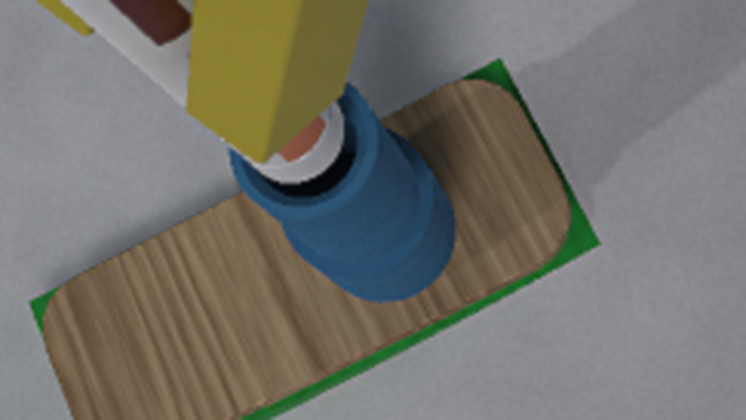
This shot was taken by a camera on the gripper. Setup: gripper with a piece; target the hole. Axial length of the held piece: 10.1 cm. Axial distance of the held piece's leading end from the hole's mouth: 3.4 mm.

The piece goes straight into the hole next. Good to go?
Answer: Yes. It's lined up and straight, so guide it straight in.

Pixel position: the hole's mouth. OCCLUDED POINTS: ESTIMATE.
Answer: [302, 142]

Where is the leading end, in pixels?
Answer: [295, 134]

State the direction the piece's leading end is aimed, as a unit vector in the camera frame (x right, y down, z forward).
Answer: [0.34, 0.34, 0.88]

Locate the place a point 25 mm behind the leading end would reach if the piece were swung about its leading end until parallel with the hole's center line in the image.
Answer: [242, 76]

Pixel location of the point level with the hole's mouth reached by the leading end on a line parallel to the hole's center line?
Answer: [301, 140]
